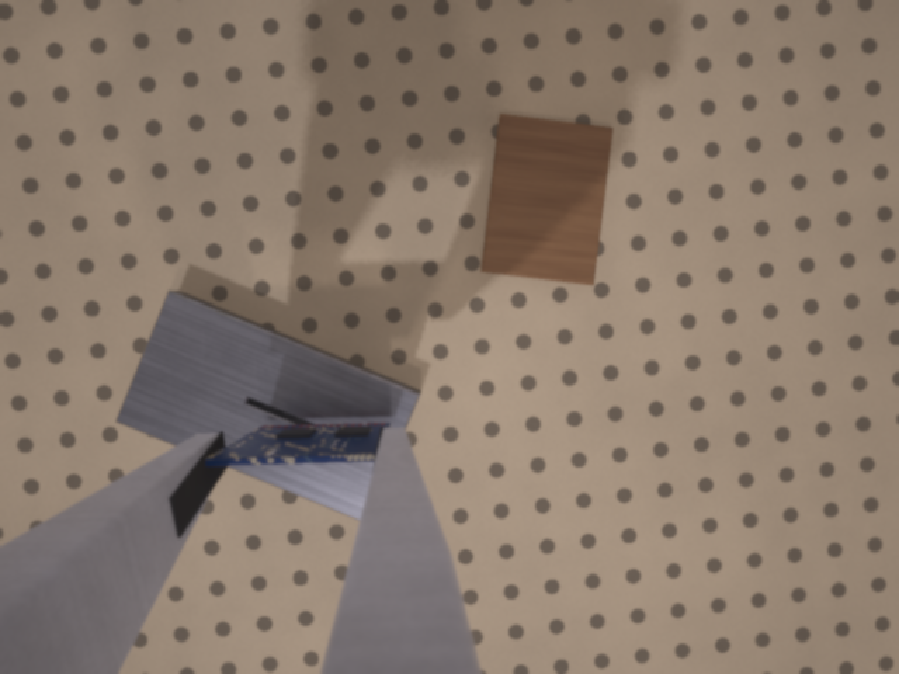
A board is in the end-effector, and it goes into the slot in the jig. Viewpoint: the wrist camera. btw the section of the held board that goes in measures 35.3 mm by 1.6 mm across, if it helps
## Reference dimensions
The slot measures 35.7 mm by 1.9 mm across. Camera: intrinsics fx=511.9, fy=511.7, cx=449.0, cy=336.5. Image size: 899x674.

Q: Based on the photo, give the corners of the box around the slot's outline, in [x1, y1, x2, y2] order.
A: [245, 397, 366, 452]
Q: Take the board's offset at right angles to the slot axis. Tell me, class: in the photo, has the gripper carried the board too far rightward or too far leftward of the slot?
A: It has carried it too far rightward.
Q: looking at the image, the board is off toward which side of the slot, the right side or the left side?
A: the right side
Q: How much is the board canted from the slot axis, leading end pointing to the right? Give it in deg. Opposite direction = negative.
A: 0
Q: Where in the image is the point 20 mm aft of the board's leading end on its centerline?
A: x=307, y=444
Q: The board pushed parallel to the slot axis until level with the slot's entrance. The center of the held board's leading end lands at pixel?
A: x=328, y=424
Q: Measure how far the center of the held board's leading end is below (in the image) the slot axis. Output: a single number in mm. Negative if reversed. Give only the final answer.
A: -0.1
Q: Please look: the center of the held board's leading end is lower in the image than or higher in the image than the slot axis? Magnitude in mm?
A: higher, 0.1 mm
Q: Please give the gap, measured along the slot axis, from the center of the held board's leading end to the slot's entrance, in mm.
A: 2.7 mm
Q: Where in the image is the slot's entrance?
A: x=306, y=425
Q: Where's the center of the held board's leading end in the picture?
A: x=326, y=426
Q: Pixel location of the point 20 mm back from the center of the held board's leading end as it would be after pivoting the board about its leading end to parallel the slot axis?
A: x=307, y=444
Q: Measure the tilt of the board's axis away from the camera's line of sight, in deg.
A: 17°
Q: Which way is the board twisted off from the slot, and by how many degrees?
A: Counterclockwise, 24°
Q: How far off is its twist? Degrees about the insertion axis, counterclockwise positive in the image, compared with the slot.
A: +24
